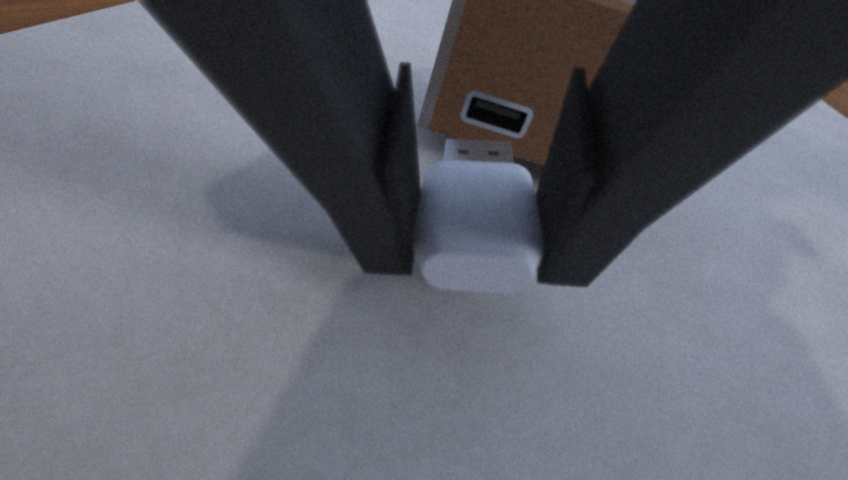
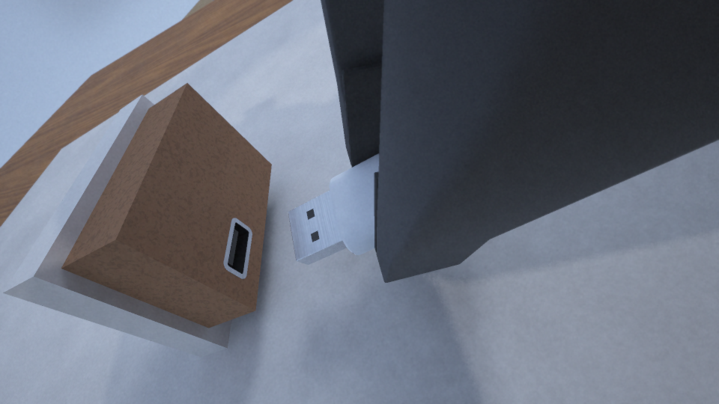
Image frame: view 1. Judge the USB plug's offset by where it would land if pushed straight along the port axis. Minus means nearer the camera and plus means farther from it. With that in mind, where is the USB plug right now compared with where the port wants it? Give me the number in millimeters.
+0.6 mm

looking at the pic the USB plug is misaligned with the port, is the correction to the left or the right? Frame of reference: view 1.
to the right

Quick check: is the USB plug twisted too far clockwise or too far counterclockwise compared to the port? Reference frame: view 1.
counterclockwise

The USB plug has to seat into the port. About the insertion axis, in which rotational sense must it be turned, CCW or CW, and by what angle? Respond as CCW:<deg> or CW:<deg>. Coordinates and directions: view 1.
CW:15.3

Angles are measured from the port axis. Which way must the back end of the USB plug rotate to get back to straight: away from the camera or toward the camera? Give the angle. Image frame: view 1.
Away from the camera, 1.9°

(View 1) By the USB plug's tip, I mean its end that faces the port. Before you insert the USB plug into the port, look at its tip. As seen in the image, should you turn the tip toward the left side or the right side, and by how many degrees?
The right side, 1.5 degrees

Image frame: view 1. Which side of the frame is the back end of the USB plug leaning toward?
Right
